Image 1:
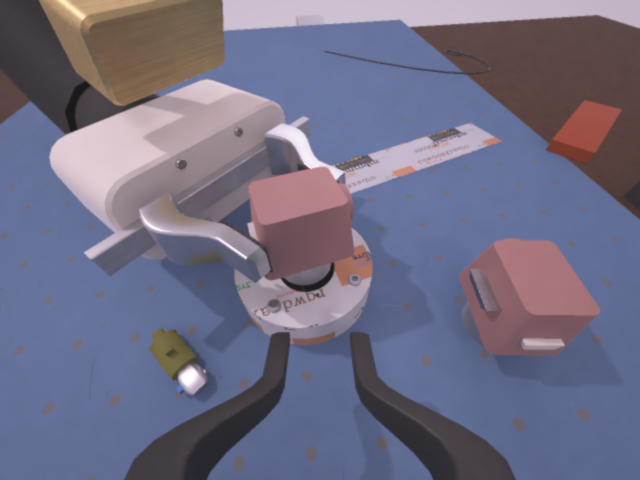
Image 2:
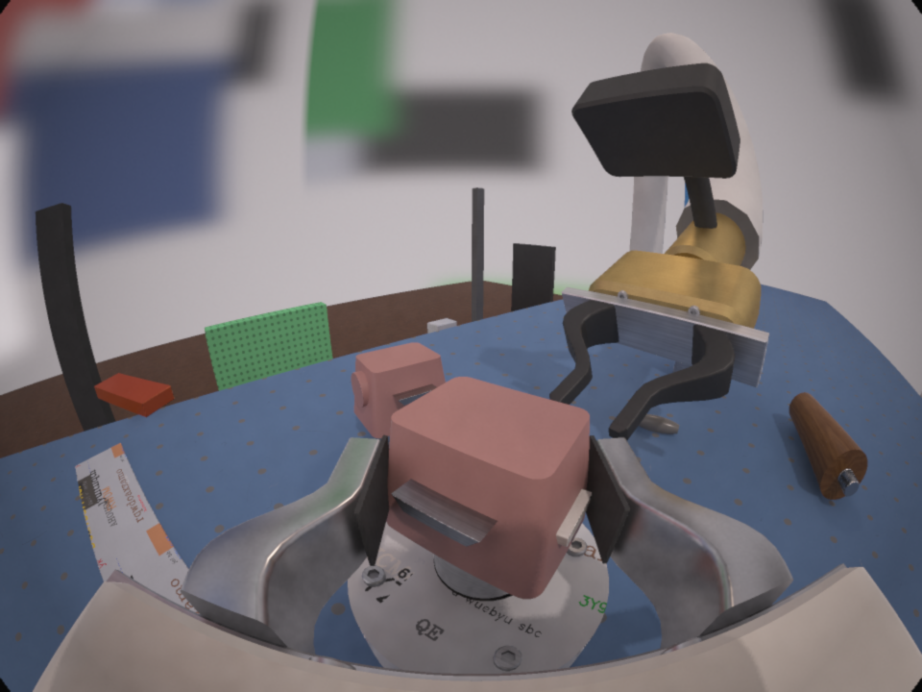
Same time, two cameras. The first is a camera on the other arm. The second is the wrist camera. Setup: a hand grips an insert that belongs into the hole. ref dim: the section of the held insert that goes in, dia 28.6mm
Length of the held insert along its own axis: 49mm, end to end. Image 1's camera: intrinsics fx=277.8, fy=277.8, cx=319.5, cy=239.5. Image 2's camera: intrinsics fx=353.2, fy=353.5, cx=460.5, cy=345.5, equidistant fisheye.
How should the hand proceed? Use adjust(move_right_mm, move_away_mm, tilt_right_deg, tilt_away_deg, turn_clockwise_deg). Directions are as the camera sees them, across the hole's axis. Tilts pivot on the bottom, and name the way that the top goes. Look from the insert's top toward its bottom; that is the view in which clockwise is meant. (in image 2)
adjust(0.4, 1.6, 0, 0, 0)
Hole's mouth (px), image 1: (306, 267)
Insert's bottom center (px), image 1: (304, 263)
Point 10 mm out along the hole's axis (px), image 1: (305, 256)
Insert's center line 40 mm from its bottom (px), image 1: (298, 209)
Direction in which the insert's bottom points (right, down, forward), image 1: [0.02, 0.65, 0.76]
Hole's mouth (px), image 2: (485, 558)
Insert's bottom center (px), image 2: (484, 559)
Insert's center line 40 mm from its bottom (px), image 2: (490, 452)
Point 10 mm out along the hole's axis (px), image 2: (487, 538)
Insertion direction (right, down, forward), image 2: [0.00, 0.94, 0.34]
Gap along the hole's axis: 1.8 mm
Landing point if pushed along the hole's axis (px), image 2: (484, 562)
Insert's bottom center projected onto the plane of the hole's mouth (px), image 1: (305, 265)
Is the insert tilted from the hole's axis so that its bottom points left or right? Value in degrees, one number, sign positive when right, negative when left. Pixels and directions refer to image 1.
0
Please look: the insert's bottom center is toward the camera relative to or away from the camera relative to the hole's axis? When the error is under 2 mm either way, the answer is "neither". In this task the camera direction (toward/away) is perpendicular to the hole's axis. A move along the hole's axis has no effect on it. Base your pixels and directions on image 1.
neither
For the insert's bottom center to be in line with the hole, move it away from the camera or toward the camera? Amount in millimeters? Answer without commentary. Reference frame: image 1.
Toward, 1.5 mm
